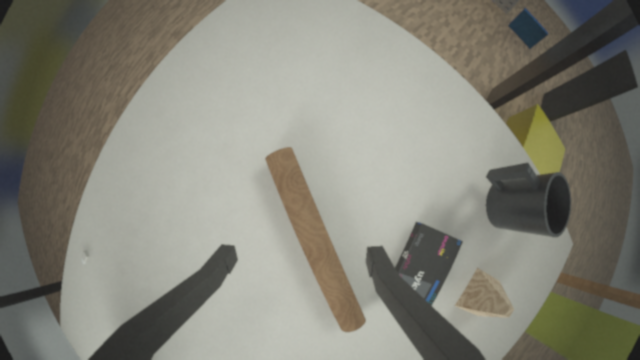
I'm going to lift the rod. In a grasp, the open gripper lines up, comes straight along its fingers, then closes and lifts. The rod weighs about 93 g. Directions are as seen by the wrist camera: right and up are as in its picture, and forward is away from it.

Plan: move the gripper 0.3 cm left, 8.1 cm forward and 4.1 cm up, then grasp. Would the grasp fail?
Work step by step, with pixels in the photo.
Open fingertips: (261, 186) and (346, 185)
Their height above the table: 2.8 cm
Way in: clear.
The fingers overlap it by 0.5 cm from their tips.
They meet a corner or a slope.
That's too steep for friction to hold.
Answer: Yes
